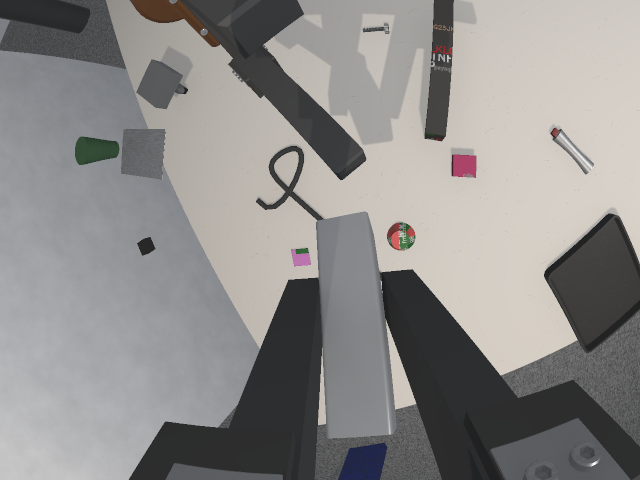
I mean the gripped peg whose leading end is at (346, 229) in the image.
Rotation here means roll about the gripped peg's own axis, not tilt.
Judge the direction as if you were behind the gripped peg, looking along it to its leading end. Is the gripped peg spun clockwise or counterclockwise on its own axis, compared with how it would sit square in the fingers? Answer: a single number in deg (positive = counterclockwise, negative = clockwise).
+11
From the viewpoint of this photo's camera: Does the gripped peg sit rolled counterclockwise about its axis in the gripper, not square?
Yes
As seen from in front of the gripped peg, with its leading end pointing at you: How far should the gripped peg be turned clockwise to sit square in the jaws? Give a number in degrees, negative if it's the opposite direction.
-11
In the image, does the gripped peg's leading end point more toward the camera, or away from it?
Away
